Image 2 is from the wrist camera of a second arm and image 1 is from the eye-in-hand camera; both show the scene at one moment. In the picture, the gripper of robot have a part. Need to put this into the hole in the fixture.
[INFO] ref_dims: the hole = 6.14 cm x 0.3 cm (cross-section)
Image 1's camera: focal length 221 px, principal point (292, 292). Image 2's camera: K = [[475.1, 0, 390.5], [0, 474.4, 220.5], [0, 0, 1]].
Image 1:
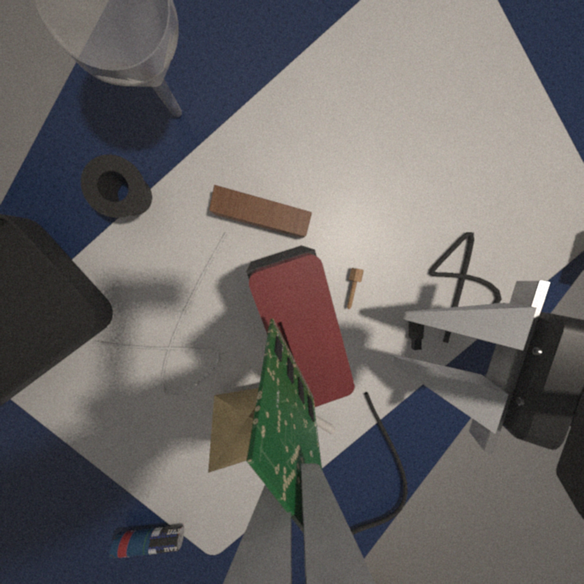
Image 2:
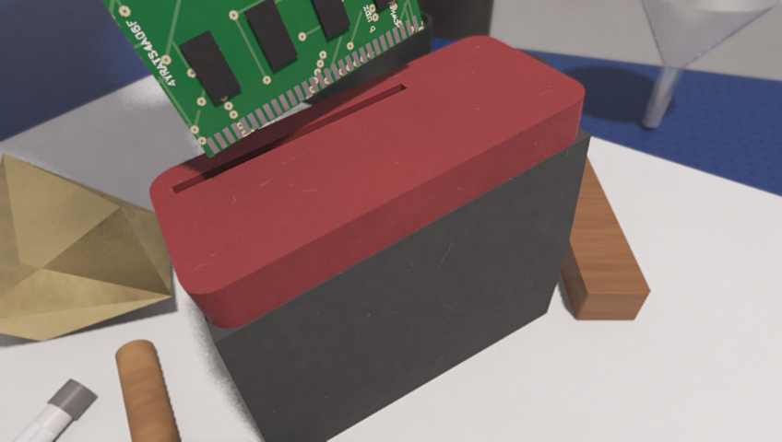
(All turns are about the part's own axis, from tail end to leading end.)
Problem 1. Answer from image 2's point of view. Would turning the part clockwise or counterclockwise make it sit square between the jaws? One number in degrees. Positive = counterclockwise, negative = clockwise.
-21.6
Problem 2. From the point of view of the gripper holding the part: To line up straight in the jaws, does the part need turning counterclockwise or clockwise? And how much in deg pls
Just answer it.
Clockwise, 21.6°
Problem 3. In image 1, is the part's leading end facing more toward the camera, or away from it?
Away
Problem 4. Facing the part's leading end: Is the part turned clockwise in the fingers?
Yes
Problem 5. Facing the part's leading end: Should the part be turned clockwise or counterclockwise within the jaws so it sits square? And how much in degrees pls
Counterclockwise, 21.6°
